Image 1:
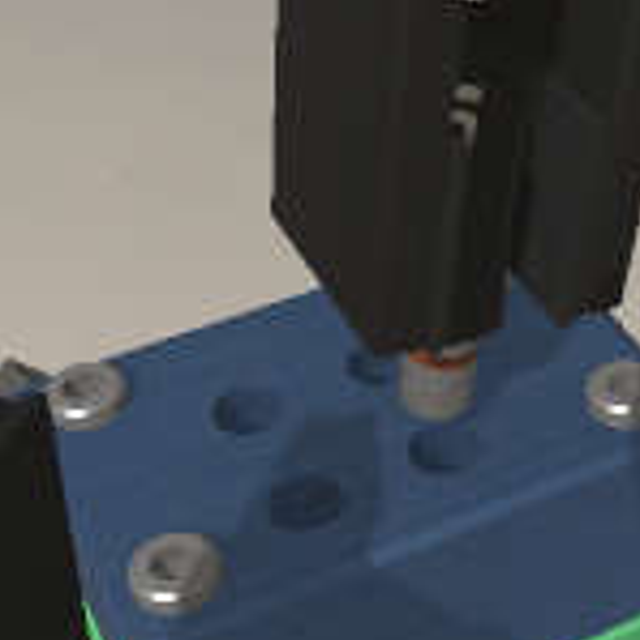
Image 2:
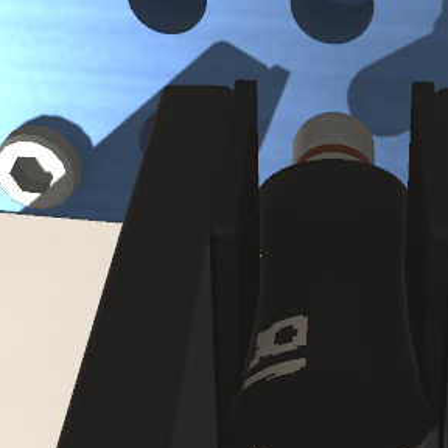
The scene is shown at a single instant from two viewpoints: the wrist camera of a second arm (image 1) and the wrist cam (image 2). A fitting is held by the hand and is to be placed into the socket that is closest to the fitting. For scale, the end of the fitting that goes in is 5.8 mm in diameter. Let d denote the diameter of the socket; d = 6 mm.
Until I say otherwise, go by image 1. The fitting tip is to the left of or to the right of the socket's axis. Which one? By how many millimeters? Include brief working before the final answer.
Tip at (434, 397), socket at (444, 448)
Gap along the axis ≈ 3.2 mm
Pushed straight in, it lands at (436, 426)
Its miss has a component of 6.3 px left
Scale that way ≈ 12.29 px/mm
Offset = 6.3 / 12.29 = 0.5 mm
So: Left, 0.5 mm
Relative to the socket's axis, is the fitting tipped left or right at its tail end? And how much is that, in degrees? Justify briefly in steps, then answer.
Tip at (434, 397)
20 mm back along its center line: (461, 183)
If it were straight, that would be at (420, 192)
The difference has a component of 41.2 px right
At about 14.08 px/mm, that's 41.2 / 14.08 = 2.9 mm
Its tail end leans asin(2.9 / 20) = 8° that way, so its tip points left
So: Right, 8 degrees
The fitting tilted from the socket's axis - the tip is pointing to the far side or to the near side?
Near side
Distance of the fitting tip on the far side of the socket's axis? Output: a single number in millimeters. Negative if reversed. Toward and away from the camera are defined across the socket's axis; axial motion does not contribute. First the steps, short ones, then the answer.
Image 1: tip at (434, 397), socket at (444, 448)
Image 2: tip at (333, 146), socket at (332, 156)
Let g be the gap along the axis, d the offset away from image 1's camera, and s the offset to the right in image 1
s ≈ -0.5 mm
In image 1 it looks 4.1 mm out along the axis: 0.71 g + 0.71 d = 4.1
In image 2 it looks -0.7 mm out along the axis: 0.5 g - 0.86 d + 0.11 s = -0.7
Solving: g = 3.2 mm, d = 2.6 mm
So: 2.6
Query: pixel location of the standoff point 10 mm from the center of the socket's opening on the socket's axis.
(438, 356)
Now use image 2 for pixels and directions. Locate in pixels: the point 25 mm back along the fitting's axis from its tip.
(331, 364)
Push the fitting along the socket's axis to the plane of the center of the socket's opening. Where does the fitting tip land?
(340, 125)
